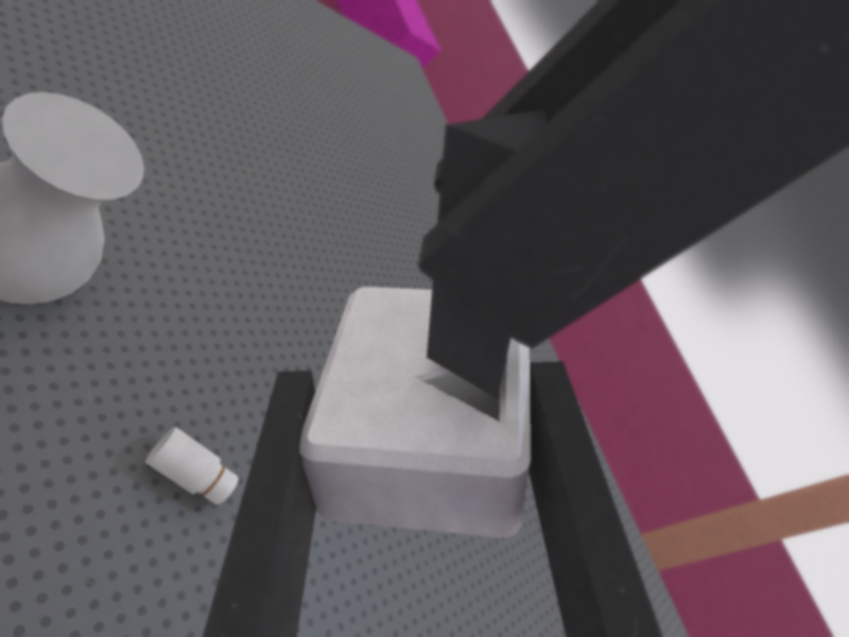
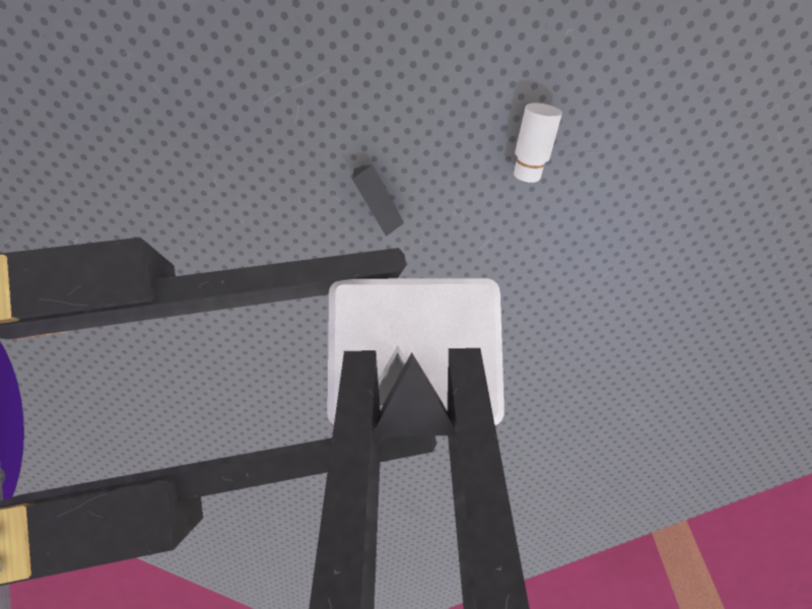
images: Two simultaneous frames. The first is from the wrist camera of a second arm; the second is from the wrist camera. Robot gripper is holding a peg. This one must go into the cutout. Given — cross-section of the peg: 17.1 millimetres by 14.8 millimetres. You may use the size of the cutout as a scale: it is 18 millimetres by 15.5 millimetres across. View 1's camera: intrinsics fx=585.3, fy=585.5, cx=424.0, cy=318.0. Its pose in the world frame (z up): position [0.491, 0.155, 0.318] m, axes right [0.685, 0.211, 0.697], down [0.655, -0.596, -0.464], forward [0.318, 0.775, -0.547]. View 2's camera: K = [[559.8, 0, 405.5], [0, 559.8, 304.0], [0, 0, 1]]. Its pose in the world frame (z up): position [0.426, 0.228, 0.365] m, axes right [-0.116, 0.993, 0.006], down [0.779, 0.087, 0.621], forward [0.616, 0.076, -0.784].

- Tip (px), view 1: (474, 363)
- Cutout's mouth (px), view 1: (475, 381)
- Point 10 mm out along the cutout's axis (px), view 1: (476, 345)
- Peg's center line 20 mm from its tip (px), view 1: (486, 288)
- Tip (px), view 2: (412, 386)
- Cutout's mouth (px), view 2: (397, 388)
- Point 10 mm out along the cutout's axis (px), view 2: (397, 388)
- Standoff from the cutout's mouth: 0.8 mm
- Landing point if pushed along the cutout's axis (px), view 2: (412, 386)
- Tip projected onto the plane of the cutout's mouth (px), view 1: (474, 366)
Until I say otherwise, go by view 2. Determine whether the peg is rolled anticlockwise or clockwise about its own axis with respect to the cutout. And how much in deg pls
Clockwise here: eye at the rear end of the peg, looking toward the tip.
Anticlockwise, 1°
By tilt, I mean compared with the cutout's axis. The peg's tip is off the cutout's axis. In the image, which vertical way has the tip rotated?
Up
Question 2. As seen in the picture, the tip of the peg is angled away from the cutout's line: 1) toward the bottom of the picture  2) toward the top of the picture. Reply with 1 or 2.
2
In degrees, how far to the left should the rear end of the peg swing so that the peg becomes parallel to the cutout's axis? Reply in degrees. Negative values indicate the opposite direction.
-1
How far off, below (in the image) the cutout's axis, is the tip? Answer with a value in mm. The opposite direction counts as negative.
-0.5
